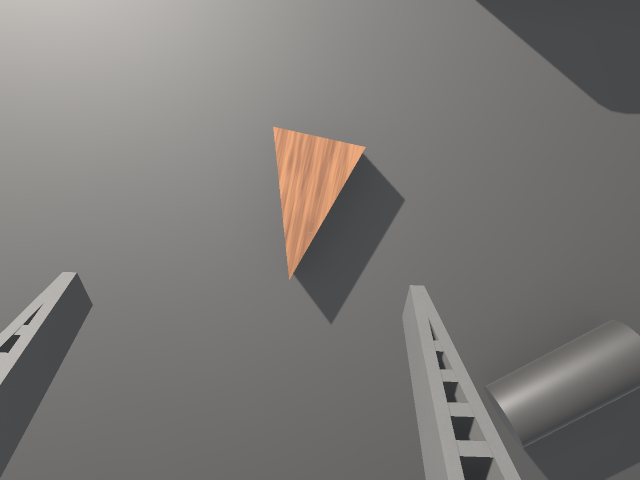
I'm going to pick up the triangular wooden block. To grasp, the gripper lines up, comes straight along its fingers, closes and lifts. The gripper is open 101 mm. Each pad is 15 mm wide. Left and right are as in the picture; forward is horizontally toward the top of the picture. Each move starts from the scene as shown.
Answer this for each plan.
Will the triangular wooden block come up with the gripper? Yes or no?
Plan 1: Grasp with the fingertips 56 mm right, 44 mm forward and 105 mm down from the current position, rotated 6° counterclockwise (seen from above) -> No
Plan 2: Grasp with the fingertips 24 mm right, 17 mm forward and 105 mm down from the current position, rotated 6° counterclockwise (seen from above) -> Yes
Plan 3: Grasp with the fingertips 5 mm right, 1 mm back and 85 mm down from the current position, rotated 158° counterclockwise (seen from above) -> No
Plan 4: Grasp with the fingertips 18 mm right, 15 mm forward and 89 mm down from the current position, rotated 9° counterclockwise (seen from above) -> No
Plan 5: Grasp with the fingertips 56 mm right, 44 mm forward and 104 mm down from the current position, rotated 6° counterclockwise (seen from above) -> No
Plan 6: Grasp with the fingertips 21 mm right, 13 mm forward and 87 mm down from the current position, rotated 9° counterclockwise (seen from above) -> No
